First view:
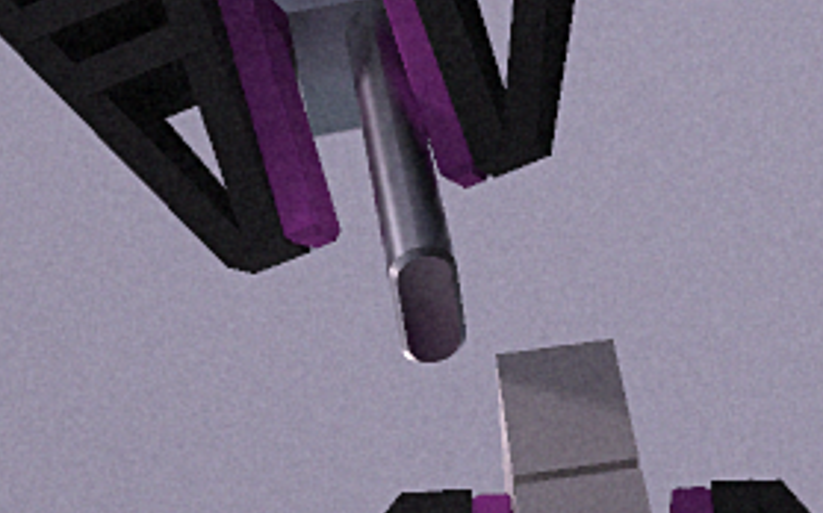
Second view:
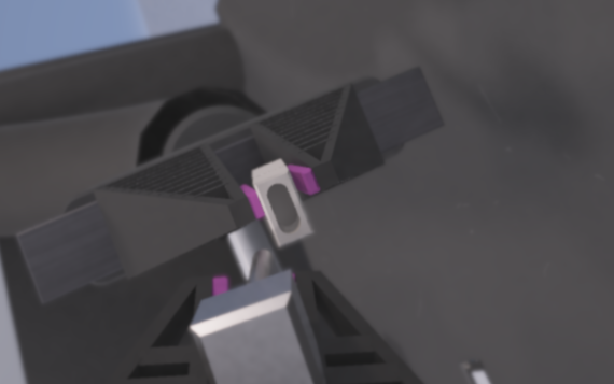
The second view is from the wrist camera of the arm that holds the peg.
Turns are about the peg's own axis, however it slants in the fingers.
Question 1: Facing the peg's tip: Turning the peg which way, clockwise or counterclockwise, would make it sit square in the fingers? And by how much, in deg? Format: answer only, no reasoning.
Counterclockwise, 17°

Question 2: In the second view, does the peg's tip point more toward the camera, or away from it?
Away

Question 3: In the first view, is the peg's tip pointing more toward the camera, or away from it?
Toward

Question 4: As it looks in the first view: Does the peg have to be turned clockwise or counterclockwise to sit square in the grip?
Counterclockwise
